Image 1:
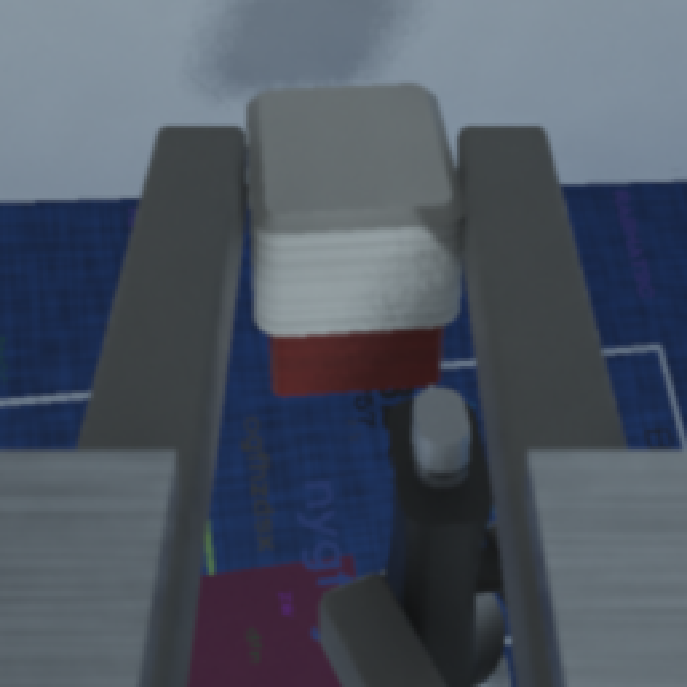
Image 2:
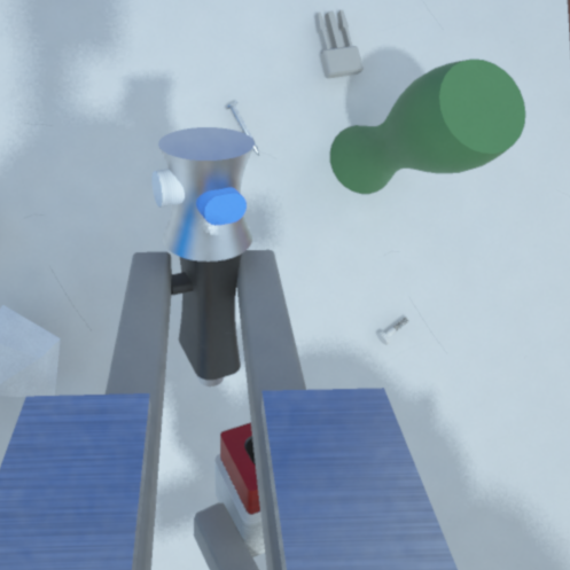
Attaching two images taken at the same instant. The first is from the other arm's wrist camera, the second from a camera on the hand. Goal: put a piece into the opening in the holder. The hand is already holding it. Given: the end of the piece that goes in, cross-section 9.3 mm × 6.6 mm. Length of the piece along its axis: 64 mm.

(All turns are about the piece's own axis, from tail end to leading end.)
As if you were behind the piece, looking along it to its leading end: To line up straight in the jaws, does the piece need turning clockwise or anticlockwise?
clockwise
